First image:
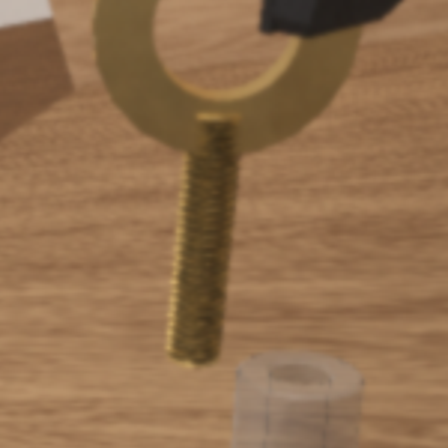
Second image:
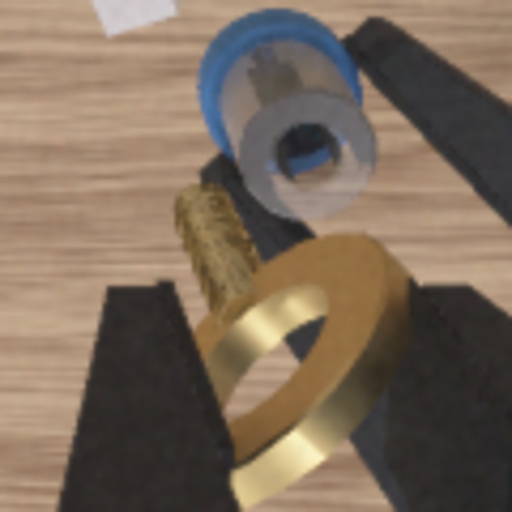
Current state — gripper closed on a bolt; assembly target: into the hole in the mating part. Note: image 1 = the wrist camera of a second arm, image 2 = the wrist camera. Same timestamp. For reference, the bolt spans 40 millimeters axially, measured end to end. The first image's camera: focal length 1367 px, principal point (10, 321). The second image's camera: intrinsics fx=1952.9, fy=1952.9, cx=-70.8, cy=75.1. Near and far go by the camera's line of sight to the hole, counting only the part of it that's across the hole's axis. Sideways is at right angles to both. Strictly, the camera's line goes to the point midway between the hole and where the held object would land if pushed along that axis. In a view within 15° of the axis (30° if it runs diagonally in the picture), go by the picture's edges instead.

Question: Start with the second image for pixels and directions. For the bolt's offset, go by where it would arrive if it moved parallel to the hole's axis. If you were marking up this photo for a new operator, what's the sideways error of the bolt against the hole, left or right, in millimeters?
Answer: Left, 9 mm
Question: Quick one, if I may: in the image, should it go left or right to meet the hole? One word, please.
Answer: right
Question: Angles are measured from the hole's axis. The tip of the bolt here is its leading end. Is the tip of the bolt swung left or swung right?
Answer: It's swung left.
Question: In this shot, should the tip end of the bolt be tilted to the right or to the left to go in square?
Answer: It should be tilted to the right.
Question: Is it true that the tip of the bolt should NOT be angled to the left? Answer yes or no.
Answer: yes
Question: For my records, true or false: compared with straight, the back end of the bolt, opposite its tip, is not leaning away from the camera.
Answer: False
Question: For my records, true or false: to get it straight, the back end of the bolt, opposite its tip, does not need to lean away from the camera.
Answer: True
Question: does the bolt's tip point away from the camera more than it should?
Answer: no
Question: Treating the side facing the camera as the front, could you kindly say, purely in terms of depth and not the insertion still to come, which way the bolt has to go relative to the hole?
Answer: Toward the front
